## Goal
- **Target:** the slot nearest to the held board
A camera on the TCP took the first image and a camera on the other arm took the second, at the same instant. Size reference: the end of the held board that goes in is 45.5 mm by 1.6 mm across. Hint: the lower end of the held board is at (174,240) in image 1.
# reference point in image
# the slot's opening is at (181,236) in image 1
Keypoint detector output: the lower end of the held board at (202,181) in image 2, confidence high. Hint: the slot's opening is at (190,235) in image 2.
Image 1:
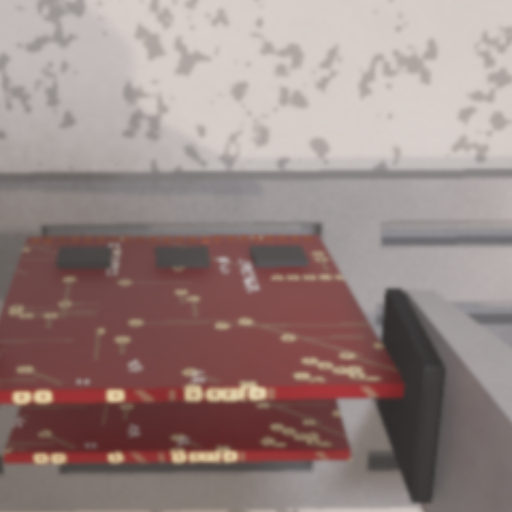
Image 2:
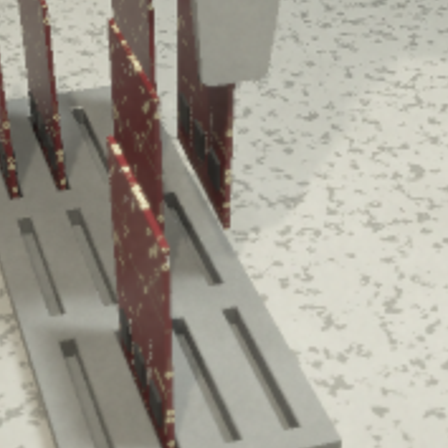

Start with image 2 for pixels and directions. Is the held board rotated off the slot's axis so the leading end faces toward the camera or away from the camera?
Away

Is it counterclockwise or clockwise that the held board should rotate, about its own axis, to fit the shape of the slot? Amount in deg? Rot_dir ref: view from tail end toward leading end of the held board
Counterclockwise, 1°

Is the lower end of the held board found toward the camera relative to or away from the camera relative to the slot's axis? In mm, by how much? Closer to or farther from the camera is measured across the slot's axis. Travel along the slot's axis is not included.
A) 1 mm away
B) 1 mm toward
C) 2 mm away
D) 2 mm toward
C

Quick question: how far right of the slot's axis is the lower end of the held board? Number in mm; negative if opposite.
+3

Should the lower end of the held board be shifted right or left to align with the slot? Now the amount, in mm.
Left, 3 mm
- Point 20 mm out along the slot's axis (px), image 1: (179,270)
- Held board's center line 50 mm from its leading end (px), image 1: (187,354)
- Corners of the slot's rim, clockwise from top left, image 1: (41,226), (321,224), (320,246), (42,248)
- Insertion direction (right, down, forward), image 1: [-0.01, -0.42, 0.91]
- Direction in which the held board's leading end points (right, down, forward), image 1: [-0.06, -0.42, 0.91]
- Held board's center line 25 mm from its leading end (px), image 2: (203,100)
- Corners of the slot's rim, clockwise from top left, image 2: (161,193), (173,191), (223,282), (209,285)
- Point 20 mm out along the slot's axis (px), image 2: (189,174)
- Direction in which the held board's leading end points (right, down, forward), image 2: [-0.01, 0.68, 0.73]
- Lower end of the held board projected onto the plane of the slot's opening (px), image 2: (202,231)
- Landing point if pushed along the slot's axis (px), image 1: (176,214)
